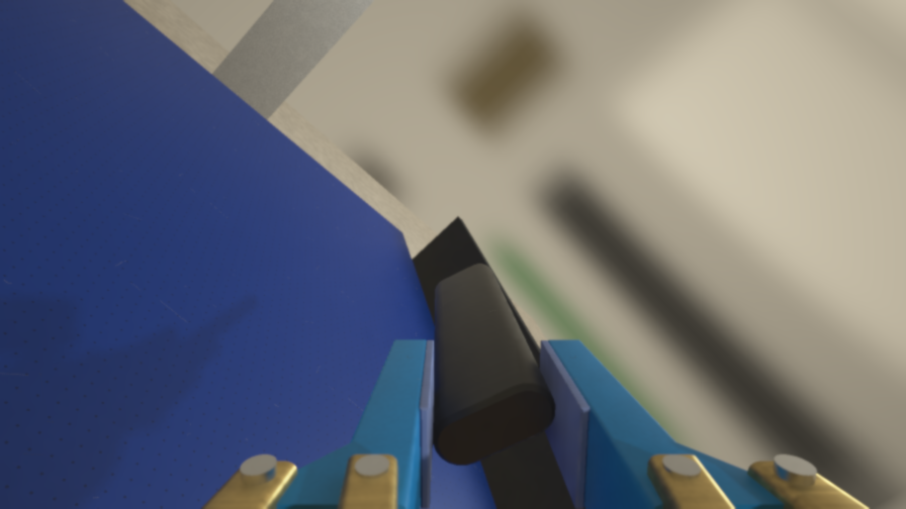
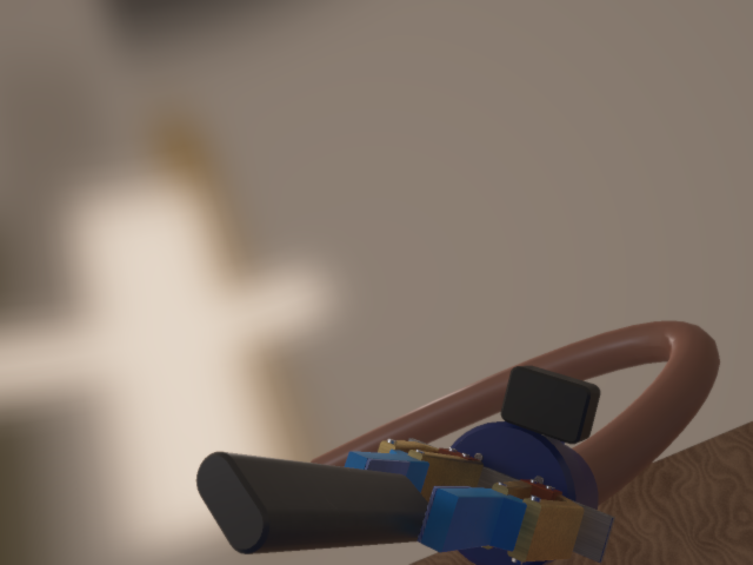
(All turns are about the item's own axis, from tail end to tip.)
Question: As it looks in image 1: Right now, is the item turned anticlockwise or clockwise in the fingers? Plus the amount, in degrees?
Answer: Anticlockwise, 26.6°
